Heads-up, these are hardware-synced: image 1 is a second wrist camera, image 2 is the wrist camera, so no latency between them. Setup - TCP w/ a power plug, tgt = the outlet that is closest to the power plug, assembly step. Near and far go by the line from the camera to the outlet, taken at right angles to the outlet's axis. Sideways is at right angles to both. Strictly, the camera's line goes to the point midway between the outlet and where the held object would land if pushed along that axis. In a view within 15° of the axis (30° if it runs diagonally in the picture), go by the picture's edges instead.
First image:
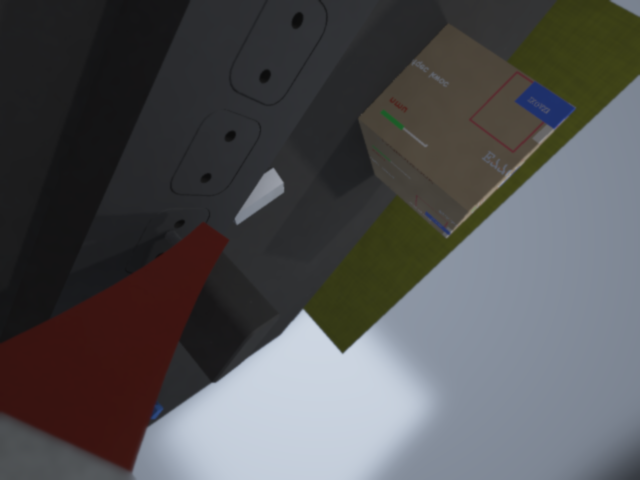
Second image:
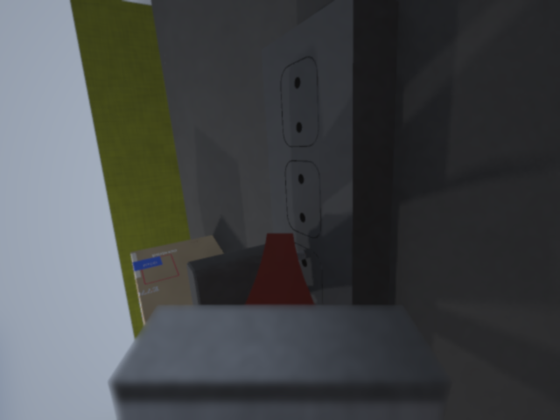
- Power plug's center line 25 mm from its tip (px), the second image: [261, 286]
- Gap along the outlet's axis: 0.2 mm
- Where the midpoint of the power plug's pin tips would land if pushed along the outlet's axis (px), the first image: [161, 249]
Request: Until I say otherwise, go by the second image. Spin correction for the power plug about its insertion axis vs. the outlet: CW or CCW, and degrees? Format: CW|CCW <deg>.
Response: CW 6
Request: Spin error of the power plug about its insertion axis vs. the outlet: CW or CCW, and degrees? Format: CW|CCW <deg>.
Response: CCW 6
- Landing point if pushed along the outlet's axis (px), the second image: [306, 272]
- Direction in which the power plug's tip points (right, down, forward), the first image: [-0.69, -0.68, 0.23]
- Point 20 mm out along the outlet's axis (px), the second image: [271, 291]
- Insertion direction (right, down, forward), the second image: [0.86, -0.16, 0.48]
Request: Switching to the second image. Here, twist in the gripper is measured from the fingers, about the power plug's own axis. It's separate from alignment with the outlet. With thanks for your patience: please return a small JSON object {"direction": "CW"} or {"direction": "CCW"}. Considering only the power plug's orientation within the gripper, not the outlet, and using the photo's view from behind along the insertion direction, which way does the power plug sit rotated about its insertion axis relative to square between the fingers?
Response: {"direction": "CCW"}
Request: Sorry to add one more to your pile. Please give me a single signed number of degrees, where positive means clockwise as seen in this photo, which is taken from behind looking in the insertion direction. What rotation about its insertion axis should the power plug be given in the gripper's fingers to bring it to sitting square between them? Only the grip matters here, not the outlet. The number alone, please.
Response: 12
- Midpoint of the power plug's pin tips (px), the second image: [306, 272]
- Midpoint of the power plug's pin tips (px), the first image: [161, 249]
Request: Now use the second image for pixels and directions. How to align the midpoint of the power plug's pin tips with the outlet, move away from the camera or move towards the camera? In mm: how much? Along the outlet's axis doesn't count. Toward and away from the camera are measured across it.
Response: 3.9 mm away
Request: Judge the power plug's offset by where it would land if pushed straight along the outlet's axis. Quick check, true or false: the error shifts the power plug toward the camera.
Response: True
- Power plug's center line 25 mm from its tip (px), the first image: [198, 292]
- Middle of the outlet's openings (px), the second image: [304, 279]
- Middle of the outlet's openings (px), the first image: [169, 240]
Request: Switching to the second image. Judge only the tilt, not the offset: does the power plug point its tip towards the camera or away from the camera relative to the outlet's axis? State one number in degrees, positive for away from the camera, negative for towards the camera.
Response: -3
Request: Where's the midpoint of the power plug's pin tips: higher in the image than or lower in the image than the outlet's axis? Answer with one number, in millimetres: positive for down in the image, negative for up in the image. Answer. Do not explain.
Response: -3.1
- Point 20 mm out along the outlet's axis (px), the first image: [196, 275]
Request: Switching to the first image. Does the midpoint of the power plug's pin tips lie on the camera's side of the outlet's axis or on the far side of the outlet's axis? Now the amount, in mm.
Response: 2.1 mm to the far side
